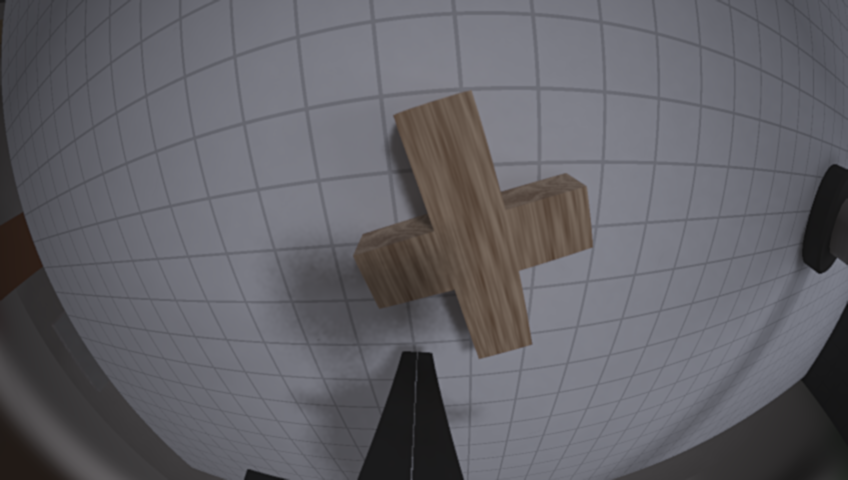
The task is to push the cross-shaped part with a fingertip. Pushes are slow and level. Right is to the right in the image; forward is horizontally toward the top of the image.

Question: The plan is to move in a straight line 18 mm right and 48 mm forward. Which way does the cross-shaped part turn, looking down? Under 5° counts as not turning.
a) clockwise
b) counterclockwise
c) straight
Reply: c
